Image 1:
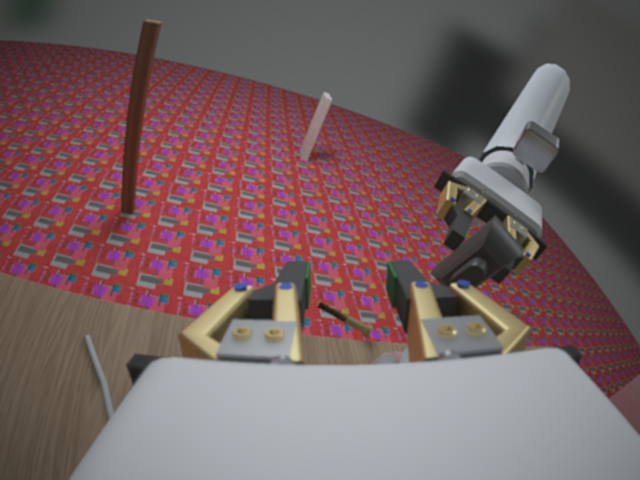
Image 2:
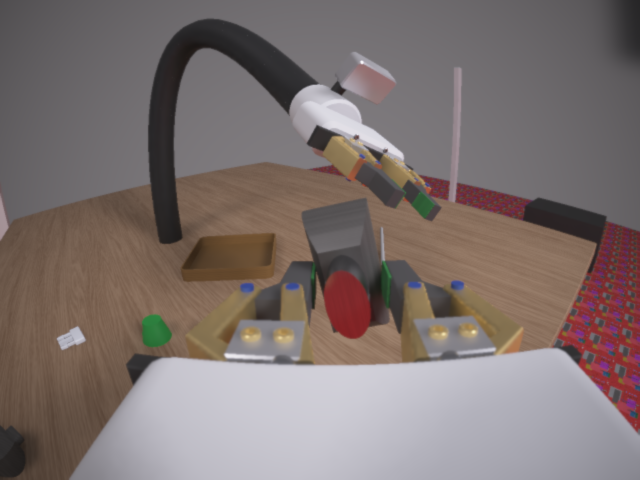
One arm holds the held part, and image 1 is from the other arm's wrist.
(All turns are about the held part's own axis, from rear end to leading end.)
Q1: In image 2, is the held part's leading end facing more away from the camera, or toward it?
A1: away
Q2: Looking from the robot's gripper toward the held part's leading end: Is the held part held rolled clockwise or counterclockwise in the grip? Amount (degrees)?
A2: 13° counterclockwise
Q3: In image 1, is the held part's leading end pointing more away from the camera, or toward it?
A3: toward
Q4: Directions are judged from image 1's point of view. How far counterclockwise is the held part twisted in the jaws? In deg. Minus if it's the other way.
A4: -13
